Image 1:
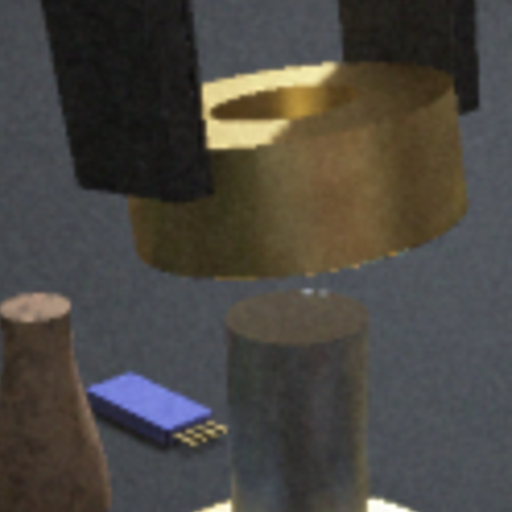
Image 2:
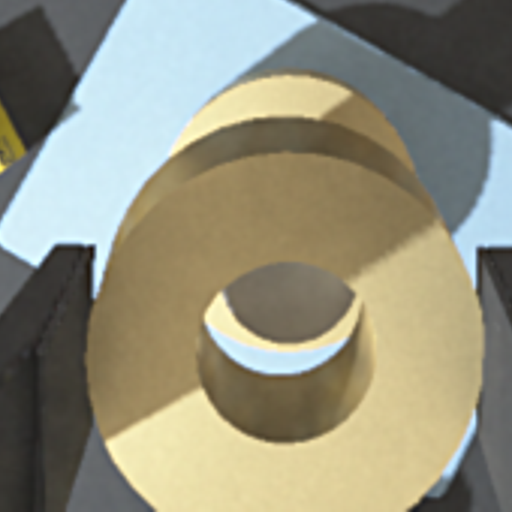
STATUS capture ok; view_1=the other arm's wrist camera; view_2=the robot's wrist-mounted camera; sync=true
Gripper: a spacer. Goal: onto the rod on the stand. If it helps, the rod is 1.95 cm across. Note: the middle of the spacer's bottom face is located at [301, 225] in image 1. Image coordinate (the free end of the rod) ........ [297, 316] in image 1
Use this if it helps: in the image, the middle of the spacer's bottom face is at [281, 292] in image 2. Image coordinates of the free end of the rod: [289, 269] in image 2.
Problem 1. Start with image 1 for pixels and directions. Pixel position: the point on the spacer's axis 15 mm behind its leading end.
[286, 116]
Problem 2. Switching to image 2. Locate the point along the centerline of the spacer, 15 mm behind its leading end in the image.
[286, 345]
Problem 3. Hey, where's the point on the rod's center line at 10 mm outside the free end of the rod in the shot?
[289, 289]
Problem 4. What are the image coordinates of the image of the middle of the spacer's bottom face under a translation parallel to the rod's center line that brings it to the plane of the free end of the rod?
[282, 267]
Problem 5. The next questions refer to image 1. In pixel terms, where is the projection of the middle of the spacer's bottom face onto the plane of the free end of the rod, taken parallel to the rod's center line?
[303, 314]
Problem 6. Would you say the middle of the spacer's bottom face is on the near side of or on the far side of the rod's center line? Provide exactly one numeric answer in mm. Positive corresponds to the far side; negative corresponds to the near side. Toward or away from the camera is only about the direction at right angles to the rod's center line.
0.5
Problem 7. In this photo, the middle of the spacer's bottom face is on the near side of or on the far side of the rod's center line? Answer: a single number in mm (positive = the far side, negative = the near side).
0.5
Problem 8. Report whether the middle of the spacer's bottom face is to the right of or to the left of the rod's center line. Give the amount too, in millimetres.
right, 0.8 mm
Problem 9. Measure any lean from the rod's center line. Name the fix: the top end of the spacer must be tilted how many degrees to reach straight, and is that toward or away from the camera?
4 degrees toward the camera
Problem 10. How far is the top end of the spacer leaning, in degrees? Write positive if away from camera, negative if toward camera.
+4°
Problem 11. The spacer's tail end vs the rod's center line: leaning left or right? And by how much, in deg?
left, 7 deg
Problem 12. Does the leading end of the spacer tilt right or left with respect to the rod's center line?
right
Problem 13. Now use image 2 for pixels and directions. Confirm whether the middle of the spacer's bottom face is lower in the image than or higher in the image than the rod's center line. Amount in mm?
higher, 0.2 mm
